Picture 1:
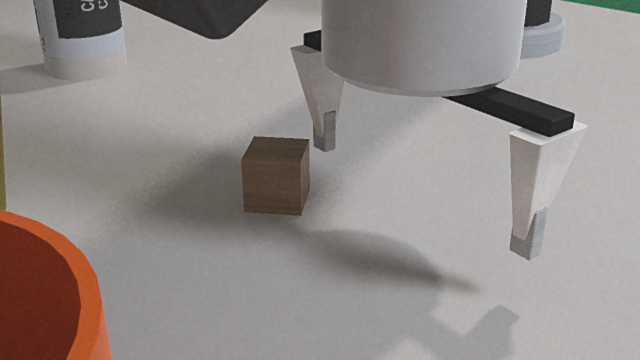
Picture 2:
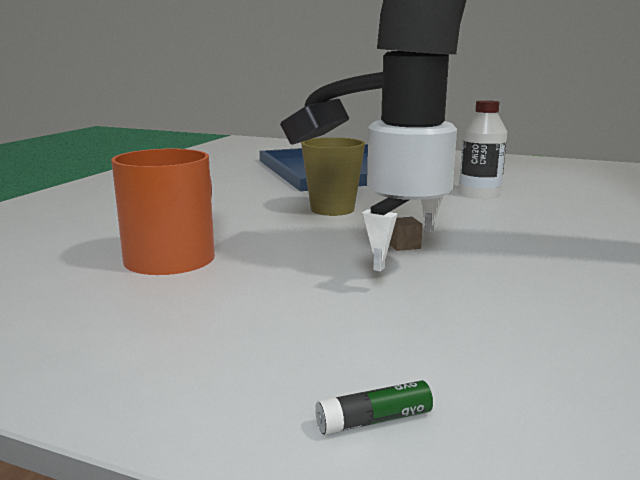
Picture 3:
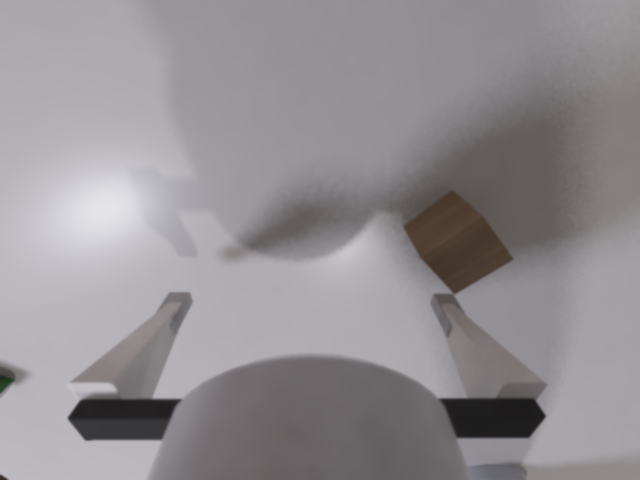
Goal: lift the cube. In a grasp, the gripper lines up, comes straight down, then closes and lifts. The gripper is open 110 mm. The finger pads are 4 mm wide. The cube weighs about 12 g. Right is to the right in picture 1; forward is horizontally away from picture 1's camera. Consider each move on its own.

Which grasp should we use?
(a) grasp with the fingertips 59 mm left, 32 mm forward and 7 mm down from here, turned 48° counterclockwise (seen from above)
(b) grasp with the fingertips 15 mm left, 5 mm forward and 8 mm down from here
(a)
